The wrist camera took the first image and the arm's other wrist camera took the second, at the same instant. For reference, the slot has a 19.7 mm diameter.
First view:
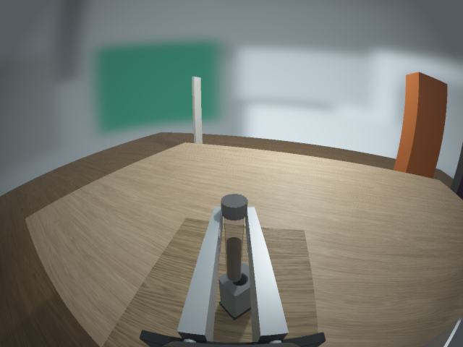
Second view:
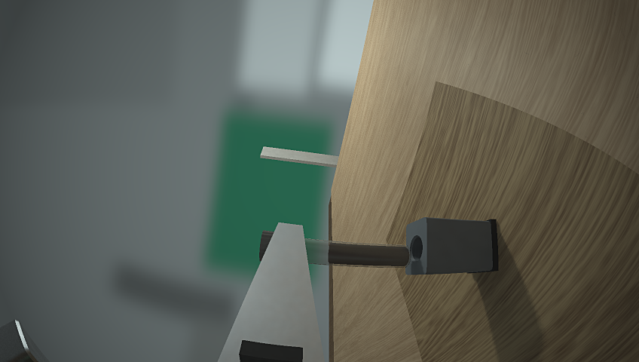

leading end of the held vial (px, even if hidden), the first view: [233, 276]
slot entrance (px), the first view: [239, 279]
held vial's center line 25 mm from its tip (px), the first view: [233, 265]
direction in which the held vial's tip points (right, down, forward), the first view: [0.00, 0.92, 0.39]
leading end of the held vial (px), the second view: [406, 256]
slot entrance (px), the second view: [415, 248]
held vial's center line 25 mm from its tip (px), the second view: [378, 255]
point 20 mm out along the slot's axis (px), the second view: [394, 248]
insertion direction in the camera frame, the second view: [0.99, 0.13, 0.08]
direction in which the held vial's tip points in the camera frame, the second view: [0.99, 0.12, 0.09]
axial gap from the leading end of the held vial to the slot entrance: 6.8 mm
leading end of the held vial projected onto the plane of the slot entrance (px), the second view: [413, 256]
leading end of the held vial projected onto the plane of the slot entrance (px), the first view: [233, 279]

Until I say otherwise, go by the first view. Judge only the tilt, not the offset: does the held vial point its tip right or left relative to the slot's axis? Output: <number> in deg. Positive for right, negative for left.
0

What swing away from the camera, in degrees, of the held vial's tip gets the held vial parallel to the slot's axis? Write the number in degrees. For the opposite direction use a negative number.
-1

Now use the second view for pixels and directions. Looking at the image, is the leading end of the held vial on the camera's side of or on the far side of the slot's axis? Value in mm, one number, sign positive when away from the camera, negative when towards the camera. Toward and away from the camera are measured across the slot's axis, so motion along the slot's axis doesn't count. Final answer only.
3.7
